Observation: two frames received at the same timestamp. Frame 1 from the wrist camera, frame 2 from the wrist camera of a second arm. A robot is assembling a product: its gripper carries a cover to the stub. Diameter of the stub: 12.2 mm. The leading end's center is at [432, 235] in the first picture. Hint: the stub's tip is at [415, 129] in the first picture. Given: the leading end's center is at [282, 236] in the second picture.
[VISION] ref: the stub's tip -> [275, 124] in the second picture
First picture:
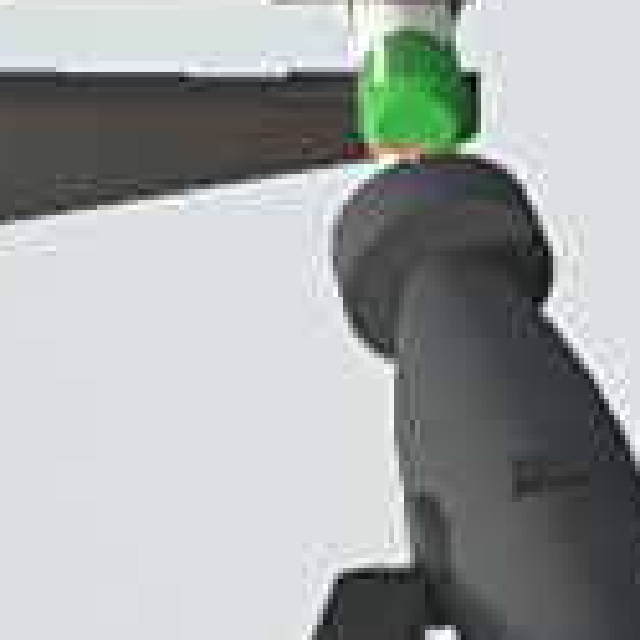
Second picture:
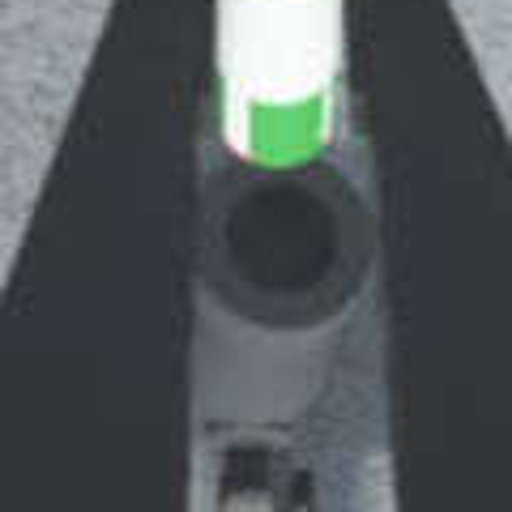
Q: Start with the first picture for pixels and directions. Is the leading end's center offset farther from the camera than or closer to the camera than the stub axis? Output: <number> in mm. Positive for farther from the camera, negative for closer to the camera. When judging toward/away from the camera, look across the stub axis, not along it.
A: -1.1
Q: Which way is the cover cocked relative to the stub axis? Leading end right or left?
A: left
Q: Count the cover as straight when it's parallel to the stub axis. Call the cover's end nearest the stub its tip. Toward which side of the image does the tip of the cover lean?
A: Left
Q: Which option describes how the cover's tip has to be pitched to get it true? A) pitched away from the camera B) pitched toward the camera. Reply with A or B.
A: A
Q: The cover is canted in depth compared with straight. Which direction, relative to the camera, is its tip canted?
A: Toward the camera
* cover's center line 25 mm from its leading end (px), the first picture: [490, 397]
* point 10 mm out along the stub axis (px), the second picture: [274, 175]
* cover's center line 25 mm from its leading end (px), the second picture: [260, 310]
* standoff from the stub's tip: 23.6 mm
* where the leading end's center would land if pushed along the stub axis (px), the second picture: [286, 119]
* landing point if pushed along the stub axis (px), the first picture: [419, 120]
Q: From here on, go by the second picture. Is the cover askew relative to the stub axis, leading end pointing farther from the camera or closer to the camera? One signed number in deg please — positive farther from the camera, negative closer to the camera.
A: -8
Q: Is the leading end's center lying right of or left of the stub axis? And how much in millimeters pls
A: 1.1 mm right
